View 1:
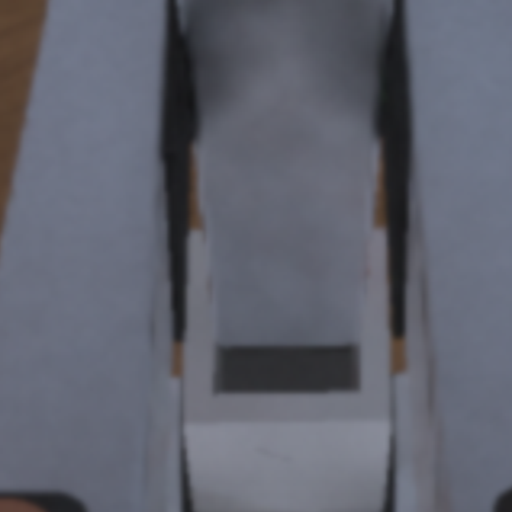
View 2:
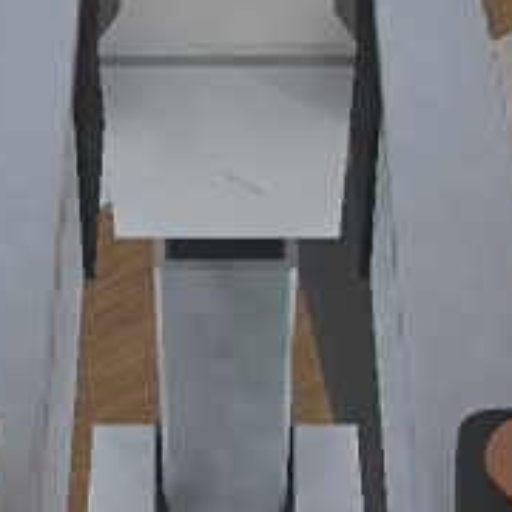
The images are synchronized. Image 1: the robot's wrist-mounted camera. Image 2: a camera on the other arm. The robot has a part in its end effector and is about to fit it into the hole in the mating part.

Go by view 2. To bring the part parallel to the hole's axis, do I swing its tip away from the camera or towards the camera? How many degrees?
5° towards

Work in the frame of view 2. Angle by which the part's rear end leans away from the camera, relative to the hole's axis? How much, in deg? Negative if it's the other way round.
-5

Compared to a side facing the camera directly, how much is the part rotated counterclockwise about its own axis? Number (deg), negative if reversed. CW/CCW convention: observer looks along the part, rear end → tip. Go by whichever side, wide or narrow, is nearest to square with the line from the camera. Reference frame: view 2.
0

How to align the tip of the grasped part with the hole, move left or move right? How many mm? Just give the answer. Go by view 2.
0.1 mm right

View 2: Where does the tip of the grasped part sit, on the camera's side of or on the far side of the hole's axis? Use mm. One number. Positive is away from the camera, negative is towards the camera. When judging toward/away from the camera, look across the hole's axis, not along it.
-0.1
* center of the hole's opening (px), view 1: (286, 323)
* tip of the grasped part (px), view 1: (287, 273)
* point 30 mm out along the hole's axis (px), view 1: (284, 144)
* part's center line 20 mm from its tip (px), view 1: (286, 174)
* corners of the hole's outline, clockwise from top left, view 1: (214, 256), (357, 255), (361, 392), (213, 394)
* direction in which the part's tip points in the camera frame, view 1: [-0.01, 0.45, 0.89]
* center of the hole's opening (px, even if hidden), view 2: (227, 139)
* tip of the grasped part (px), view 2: (225, 208)
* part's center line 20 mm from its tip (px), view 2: (225, 349)
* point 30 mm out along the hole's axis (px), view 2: (227, 331)
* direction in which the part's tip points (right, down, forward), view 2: [0.00, -0.66, -0.75]
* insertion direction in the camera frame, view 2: [0.00, -0.60, -0.80]
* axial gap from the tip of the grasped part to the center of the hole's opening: 9.6 mm
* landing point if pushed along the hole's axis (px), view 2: (225, 140)
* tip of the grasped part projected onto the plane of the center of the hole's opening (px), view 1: (288, 324)

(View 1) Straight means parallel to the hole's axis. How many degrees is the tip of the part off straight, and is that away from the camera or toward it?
5°, away from the camera
